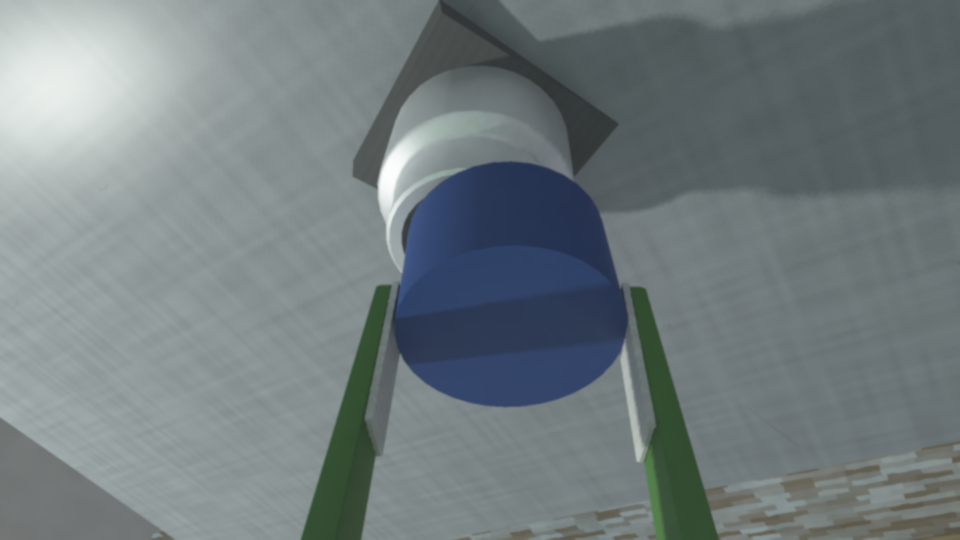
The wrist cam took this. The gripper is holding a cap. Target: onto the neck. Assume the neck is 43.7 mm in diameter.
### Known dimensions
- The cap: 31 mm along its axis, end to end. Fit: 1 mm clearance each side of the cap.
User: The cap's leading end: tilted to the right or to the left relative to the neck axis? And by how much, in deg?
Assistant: 2 degrees left
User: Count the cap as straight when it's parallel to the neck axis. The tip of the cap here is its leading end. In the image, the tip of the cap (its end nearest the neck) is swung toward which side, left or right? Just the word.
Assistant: left
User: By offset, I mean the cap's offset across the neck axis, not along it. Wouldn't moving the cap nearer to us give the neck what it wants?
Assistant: No
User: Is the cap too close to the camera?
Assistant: Yes.
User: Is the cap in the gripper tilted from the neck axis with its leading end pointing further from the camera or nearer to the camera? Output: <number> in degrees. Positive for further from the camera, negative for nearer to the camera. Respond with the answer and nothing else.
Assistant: 1
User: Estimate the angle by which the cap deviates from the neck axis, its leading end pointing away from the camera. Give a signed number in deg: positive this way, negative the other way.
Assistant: 1
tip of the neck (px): [472, 244]
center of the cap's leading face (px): [505, 246]
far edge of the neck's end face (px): [471, 304]
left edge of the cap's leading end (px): [408, 244]
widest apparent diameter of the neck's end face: 167 px
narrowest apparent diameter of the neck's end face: 130 px
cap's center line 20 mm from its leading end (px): [508, 301]
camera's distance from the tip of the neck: 15.0 cm
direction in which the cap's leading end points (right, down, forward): [0.00, -0.65, 0.76]
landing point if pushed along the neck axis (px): [505, 243]
